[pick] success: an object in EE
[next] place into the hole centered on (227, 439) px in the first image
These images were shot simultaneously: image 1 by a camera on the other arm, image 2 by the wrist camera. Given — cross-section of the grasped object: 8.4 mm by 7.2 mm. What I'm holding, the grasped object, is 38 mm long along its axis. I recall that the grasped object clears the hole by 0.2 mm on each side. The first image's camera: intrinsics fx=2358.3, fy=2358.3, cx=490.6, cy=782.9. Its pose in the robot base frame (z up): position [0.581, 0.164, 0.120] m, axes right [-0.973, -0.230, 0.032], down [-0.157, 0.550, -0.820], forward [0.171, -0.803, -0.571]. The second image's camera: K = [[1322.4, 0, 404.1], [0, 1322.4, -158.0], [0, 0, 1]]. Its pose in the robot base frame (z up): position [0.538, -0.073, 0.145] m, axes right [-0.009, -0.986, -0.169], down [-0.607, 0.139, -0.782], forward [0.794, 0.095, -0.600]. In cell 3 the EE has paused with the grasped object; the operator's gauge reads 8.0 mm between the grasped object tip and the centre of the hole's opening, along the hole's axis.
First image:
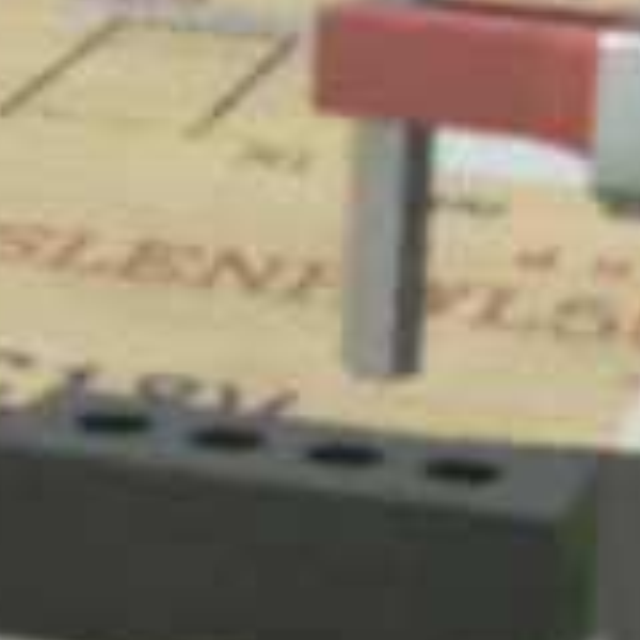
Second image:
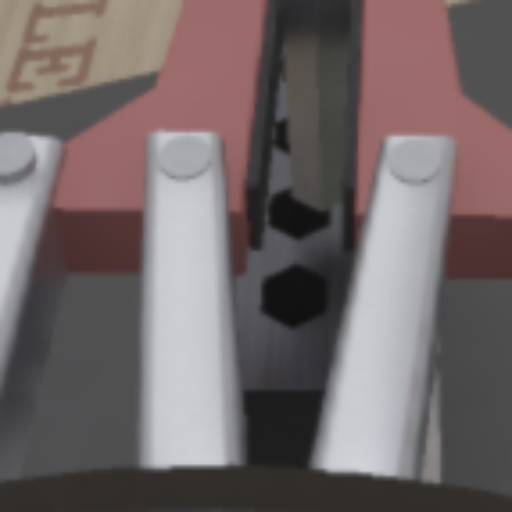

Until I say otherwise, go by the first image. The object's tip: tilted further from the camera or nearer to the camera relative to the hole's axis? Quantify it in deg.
0°
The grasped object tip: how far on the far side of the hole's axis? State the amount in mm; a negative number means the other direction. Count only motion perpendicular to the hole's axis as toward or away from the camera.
-1.0
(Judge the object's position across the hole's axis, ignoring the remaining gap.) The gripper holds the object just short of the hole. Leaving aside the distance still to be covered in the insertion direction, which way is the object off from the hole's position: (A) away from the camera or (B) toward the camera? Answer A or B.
B
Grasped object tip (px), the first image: (379,372)
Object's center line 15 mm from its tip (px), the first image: (388,219)
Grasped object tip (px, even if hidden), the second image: (323,185)
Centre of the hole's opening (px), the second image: (304,135)
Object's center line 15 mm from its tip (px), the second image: (321,100)
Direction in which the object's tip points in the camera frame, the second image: [-0.02, 0.79, 0.61]
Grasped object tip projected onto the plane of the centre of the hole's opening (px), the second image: (324,226)
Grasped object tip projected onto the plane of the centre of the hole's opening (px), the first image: (375,450)
